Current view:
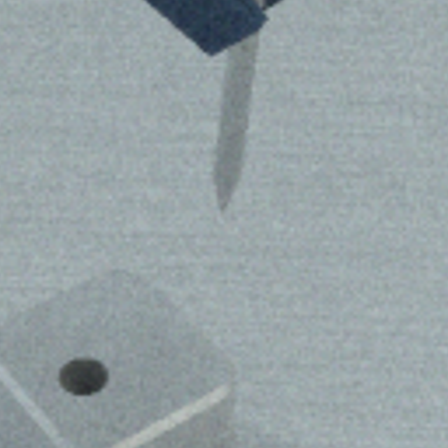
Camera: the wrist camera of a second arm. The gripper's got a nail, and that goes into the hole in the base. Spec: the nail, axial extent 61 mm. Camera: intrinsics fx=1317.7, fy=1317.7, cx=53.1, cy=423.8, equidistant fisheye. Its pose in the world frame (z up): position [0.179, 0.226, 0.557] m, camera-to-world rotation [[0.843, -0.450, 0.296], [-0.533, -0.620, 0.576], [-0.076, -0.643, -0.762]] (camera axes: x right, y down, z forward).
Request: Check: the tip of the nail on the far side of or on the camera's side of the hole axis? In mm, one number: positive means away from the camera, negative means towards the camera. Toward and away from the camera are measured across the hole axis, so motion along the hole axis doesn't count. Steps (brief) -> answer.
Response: Lower end at [222, 210], hole at [83, 376]
Gap along the axis ≈ 14.0 mm
Pushed straight in, it lands at [220, 290]
Its miss has a component of 82.8 px away from the camera
Scale that way ≈ 5.53 px/mm
Offset = 82.8 / 5.53 = 15.0 mm
Answer: 15.0
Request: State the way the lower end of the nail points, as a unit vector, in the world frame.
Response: [-0.12, 0.00, -0.99]
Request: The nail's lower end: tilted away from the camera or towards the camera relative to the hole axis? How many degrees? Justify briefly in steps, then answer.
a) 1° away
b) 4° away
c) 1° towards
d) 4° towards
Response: Lower end at [222, 210]
20 mm back along its center line: [239, 75]
If it were straight, that would be at [223, 81]
The difference has a component of 6.8 px away from the camera
At about 4.89 px/mm, that's 6.8 / 4.89 = 1.4 mm
Its back end leans asin(1.4 / 20) = 4° that way, so its lower end points towards the camera
Answer: d
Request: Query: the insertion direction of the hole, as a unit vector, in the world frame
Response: [0.00, 0.00, -1.00]
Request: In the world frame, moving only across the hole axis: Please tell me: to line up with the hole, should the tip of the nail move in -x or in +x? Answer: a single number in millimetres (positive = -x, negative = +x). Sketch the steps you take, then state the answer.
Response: Move right ≈ -18.2 mm, along [0.83, -0.56, 0.00]
Move away from the camera ≈ -15.0 mm, along [0.56, 0.83, 0.00]
x: -18.2 × 0.83 + -15.0 × 0.56 = -23.5 mm
Answer: 23.5
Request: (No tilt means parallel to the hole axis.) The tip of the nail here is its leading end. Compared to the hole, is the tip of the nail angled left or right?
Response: Left.
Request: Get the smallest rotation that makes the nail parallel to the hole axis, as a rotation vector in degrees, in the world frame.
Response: [0, -7, 0]
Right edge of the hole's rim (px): [108, 375]
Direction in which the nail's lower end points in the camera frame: [-0.02, 0.69, 0.72]
